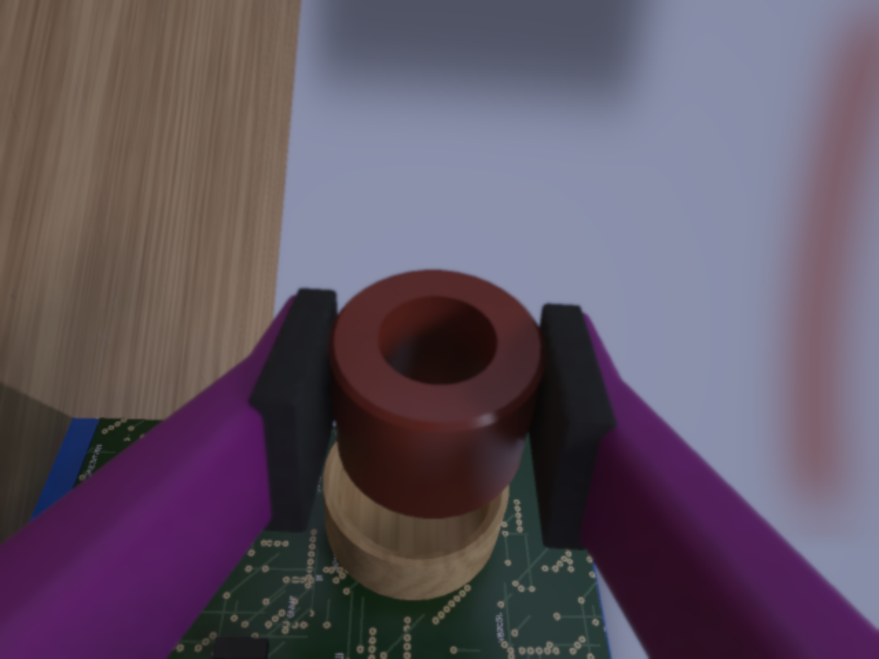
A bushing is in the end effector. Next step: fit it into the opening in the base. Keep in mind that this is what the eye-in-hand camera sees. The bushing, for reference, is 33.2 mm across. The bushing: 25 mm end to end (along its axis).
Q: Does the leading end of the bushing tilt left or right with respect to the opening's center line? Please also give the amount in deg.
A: 2° right
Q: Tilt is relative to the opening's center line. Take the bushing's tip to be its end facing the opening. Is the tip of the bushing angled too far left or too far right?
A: Too far right
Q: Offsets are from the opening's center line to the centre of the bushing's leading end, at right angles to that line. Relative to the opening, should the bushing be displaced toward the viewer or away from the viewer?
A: Away from the viewer
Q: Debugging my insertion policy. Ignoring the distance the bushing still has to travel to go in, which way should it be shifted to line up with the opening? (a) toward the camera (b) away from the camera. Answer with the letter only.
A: b
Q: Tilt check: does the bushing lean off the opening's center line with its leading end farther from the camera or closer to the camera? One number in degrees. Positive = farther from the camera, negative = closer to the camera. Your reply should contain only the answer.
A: +1
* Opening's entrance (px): [417, 477]
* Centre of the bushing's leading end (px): [430, 434]
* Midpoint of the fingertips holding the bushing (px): [436, 355]
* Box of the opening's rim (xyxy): [339, 415, 493, 549]
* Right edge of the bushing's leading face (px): [523, 444]
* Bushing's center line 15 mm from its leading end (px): [434, 381]
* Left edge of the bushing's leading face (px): [338, 424]
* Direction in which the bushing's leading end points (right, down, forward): [-0.05, 0.68, 0.73]
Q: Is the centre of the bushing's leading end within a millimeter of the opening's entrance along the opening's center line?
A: No
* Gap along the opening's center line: 29 mm
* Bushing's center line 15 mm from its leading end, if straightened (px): [437, 380]
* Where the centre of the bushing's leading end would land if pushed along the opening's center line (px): [419, 514]
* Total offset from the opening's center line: 9 mm
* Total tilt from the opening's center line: 2°
